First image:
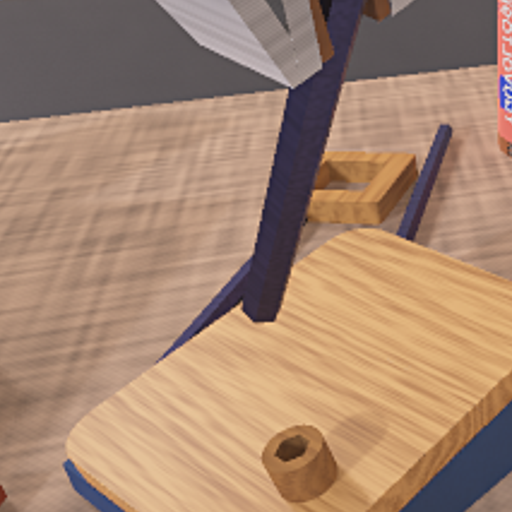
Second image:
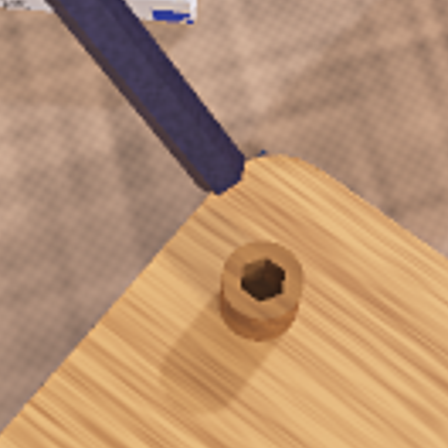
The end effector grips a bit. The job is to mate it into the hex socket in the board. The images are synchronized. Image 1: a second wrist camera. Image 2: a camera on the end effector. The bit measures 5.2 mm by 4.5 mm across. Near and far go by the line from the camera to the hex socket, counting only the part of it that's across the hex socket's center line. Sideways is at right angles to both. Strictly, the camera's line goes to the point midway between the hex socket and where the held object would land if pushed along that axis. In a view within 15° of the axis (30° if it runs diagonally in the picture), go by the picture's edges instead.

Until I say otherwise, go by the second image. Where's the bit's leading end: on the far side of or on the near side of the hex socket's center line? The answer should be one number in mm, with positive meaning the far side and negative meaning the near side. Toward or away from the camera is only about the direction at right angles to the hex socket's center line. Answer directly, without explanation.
-1.1
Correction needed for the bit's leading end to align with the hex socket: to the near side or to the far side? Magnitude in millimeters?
1.1 mm to the far side
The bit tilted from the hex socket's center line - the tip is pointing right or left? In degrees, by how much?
33° right
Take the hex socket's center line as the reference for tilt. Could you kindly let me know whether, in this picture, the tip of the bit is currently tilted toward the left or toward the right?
The tip is tilted toward the right.
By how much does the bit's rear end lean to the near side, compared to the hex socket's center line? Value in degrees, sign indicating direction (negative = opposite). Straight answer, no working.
-13
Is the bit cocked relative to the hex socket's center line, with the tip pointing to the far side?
no
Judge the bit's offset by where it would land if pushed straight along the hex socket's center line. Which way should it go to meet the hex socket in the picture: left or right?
Right
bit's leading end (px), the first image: [261, 309]
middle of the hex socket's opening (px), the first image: [292, 448]
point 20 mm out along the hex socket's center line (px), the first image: [242, 354]
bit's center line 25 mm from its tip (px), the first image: [288, 200]
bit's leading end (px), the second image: [224, 175]
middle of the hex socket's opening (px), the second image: [262, 279]
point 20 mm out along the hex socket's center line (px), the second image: [275, 204]
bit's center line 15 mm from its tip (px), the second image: [142, 72]
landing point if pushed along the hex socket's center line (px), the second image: [215, 283]
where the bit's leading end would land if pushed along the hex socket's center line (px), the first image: [327, 441]
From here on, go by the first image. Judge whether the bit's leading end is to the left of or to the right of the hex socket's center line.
right
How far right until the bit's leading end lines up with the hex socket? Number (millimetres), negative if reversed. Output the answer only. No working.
-4.8
